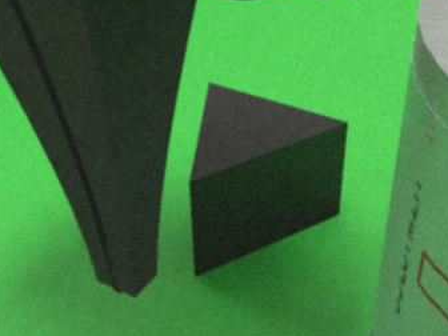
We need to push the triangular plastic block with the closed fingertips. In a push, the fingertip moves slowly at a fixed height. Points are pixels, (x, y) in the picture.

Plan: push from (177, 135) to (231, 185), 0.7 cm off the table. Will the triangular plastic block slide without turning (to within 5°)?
No.
